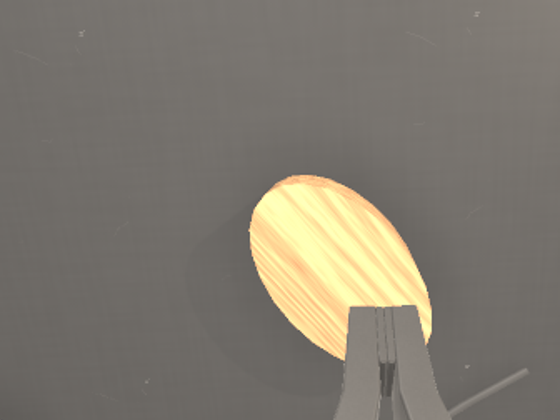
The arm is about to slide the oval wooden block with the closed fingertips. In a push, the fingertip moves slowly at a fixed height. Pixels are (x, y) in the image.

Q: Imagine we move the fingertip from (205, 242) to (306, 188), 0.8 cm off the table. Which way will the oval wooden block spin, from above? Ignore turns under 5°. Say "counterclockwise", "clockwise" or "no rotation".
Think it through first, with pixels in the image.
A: In the image, it goes mostly right.
The center of mass is at (343, 271). Projected to the push's height, it's at (343, 266).
The push's line passes above the center of mass.
Pushing right, above the center of mass, turns it clockwise.
Answer: clockwise
